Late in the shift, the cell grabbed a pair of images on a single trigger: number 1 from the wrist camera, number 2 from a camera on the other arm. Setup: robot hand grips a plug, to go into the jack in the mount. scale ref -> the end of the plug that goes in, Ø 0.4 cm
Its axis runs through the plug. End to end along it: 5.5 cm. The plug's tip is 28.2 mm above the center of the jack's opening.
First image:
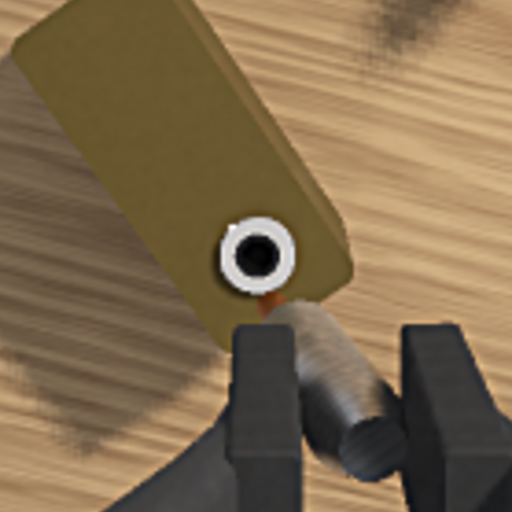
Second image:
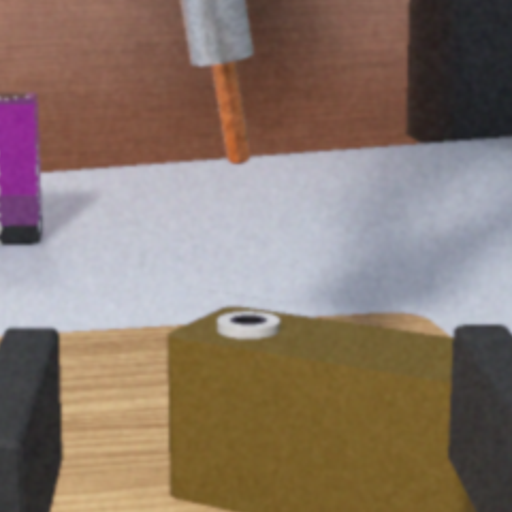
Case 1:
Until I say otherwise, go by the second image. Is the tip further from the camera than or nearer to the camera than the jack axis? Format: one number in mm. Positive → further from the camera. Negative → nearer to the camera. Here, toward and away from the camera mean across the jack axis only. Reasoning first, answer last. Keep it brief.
The second image: tip at (239, 162), jack at (248, 320)
The first image: tip at (270, 304), jack at (257, 256)
Let g be the gap along the axis, d the offset away from the second image's camera, and s the offset to the right in the second image
s ≈ -1.5 mm
In the second image it looks 26.9 mm out along the axis: 0.96 g + 0.27 d = 26.9
In the first image it looks 6.1 mm out along the axis: 0.23 g + 0.88 d - 0.42 s = 6.1
Solving: g = 28.4 mm, d = -1.2 mm
So: -1.2

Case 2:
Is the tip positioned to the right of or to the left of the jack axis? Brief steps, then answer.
Tip at (239, 162), jack at (248, 320)
Gap along the axis ≈ 28.2 mm
Pushed straight in, it lands at (240, 321)
Its miss has a component of 8.3 px to the left
Scale that way ≈ 5.69 px/mm
Offset = 8.3 / 5.69 = 1.5 mm
So: Left

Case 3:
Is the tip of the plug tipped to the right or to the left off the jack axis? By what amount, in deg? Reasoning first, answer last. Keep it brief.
Tip at (239, 162)
20 mm back along its center line: (220, 45)
If it were straight, that would be at (239, 43)
The difference has a component of 19.5 px to the left
At about 6.02 px/mm, that's 19.5 / 6.02 = 3.2 mm
Its back end leans asin(3.2 / 20) = 9° that way, so its tip points to the right
So: 9 degrees right

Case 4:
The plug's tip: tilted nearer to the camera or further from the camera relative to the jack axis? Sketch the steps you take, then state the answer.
If it were straight, the plug would be seen about 80° from end-on
It's seen about 76° from end-on
Its back end leans 80 - 76 = 4° nearer to the camera, so its tip points further from the camera
So: Further

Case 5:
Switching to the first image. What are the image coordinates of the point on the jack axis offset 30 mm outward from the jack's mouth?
(256, 309)

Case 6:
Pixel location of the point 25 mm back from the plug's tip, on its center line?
(310, 360)

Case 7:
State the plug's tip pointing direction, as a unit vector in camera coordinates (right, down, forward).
[-0.19, -0.27, 0.95]

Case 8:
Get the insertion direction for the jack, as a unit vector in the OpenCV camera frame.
[-0.01, -0.27, 0.96]

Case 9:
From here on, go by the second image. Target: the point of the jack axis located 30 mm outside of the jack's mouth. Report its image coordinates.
(248, 150)

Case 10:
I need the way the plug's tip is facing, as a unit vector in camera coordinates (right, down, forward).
[0.17, 0.93, 0.34]

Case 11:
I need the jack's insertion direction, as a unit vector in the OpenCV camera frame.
[0.01, 0.96, 0.27]

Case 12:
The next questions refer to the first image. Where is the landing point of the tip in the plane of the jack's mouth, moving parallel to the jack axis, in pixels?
(269, 254)

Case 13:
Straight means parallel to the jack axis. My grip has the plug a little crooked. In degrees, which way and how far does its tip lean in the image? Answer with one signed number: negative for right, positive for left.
10°
